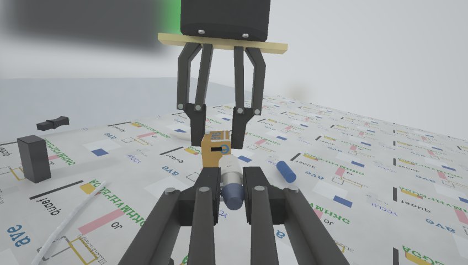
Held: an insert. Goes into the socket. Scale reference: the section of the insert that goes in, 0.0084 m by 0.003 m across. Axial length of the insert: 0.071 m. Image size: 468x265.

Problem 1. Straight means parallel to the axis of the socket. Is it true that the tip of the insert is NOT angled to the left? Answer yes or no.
no
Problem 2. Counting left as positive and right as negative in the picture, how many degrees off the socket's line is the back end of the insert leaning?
-2°
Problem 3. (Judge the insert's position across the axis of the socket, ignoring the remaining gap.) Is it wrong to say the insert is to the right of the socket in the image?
No
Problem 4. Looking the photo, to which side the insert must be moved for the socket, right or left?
Left
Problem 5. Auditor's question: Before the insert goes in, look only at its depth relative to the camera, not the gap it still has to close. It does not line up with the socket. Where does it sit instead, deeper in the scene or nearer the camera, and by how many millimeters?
Deeper in the scene, 4.1 mm
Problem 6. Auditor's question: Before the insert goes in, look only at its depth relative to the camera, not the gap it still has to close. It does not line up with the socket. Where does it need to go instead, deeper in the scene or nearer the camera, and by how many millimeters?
Nearer the camera, 4.1 mm
